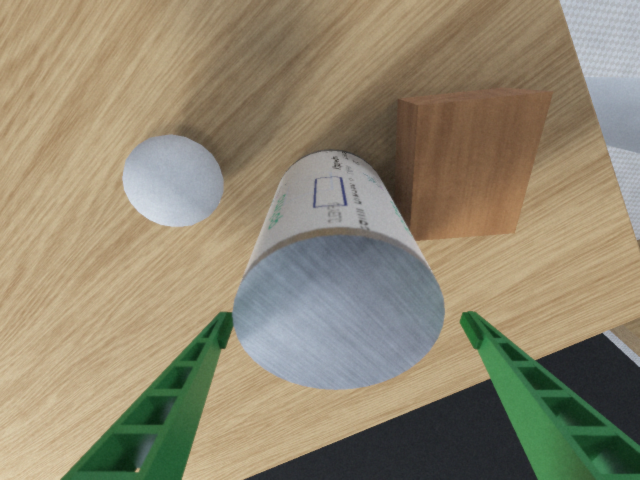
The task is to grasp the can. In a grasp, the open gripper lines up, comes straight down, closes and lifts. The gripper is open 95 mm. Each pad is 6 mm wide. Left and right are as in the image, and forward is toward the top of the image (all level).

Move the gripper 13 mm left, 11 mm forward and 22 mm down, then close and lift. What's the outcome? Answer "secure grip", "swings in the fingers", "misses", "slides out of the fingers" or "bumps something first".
secure grip
